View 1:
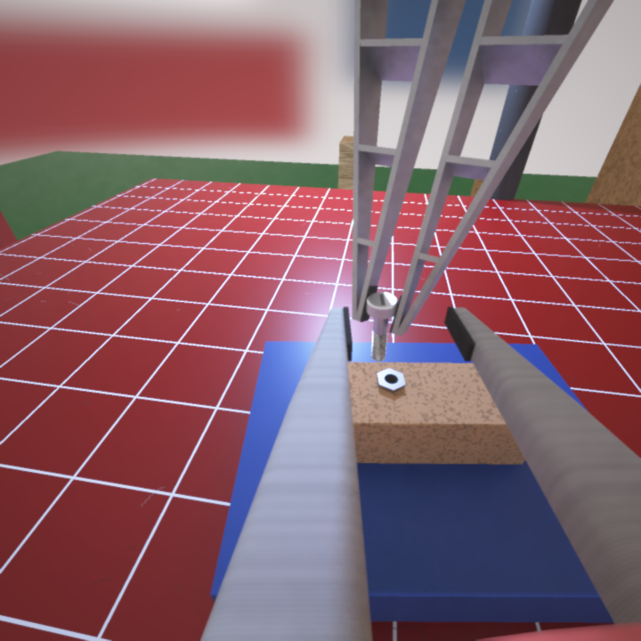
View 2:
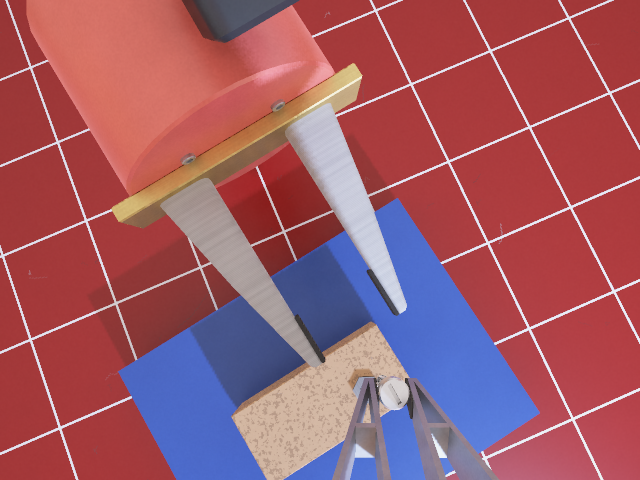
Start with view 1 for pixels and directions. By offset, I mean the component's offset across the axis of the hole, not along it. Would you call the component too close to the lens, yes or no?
Yes

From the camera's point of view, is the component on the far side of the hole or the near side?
The near side

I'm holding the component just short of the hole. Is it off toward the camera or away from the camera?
It's off toward the camera.

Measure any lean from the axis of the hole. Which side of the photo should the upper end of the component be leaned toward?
The right.

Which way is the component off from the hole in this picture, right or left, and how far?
Left, 6.9 mm

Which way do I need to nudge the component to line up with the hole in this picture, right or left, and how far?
Right, 6.9 mm
